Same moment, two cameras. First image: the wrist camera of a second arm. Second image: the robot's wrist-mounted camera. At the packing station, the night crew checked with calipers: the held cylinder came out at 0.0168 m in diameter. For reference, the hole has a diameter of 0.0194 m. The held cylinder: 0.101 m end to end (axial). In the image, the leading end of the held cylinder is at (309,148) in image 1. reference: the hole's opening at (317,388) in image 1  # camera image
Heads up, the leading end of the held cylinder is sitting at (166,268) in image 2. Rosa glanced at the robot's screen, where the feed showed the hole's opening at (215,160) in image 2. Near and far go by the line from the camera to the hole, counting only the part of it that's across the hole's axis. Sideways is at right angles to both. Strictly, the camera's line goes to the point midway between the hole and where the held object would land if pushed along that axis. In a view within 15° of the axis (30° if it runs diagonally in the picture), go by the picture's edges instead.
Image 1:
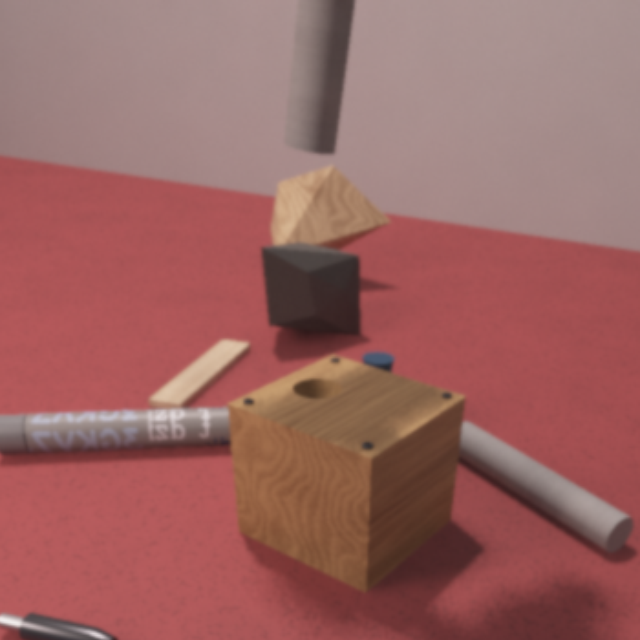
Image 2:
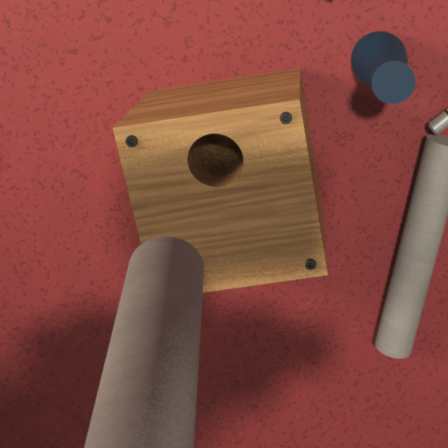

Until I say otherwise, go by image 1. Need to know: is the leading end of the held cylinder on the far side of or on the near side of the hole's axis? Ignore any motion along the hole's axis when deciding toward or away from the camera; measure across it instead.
far side
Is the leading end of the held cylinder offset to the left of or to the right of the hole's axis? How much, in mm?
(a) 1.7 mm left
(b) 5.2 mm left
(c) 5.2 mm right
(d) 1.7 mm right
a
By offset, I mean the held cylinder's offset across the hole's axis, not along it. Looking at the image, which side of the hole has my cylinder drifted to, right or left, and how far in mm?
Left, 1.7 mm
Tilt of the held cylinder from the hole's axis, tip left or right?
left
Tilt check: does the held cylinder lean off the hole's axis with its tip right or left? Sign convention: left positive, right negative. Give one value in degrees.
+8
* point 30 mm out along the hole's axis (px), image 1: (316,312)
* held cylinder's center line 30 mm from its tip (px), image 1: (322,39)
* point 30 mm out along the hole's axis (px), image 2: (203,191)
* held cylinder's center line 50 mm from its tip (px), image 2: (141,441)
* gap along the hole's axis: 83.9 mm
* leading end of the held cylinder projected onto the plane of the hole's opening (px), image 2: (213,155)
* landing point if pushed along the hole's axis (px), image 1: (312,387)
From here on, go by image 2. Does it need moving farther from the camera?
Yes.
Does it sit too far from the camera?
No.
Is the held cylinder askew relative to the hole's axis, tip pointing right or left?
left
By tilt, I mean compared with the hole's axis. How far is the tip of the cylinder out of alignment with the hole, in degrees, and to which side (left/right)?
8 degrees, left
